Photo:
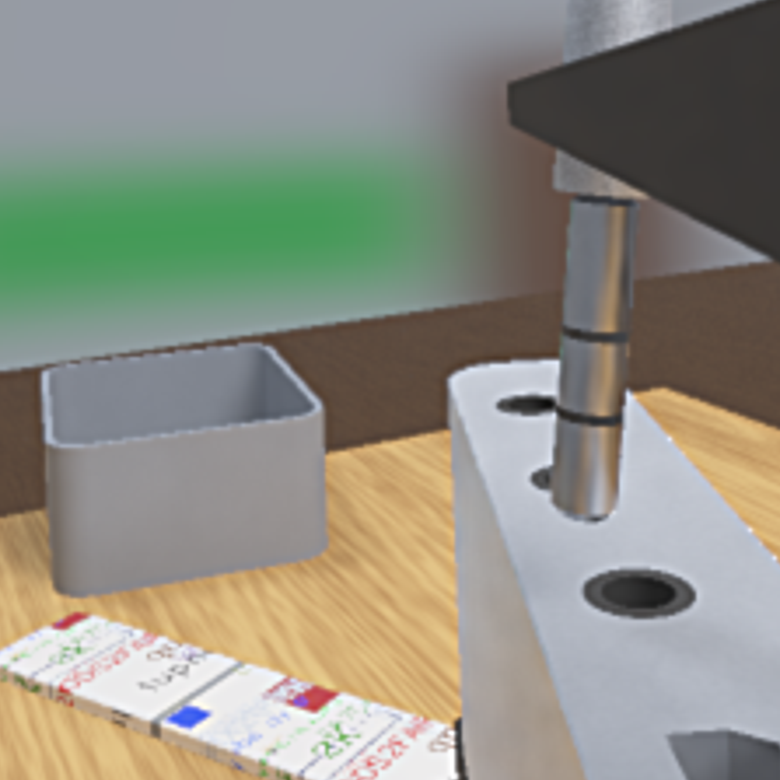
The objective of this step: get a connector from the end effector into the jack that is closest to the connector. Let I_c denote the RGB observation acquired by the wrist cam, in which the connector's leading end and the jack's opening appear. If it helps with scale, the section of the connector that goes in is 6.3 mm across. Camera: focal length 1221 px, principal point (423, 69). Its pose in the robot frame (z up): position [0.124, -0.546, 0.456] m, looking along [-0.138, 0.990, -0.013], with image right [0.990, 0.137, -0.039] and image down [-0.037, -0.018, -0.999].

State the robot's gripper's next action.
Tilt the connector's tail end 6 degrees left and 3 degrees closer to the camera, pivoting on its lower end. Shift the connector 4.9 mm right and 0.9 mm farther from the camera. Then guide it straight in.

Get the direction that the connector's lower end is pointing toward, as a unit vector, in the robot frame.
[-0.11, -0.05, -0.99]

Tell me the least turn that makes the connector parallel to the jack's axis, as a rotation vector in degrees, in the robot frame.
[3, -6, 0]

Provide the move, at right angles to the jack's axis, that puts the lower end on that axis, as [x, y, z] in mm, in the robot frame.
[4.9, 0.9, 0.0]

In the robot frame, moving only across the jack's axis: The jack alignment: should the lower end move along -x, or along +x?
+x
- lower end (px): (583, 513)
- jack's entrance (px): (638, 592)
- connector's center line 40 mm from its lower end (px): (613, 86)
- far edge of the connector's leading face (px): (583, 506)
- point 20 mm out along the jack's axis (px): (630, 379)
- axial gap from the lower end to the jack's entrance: 7.7 mm
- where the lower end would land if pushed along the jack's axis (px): (586, 595)
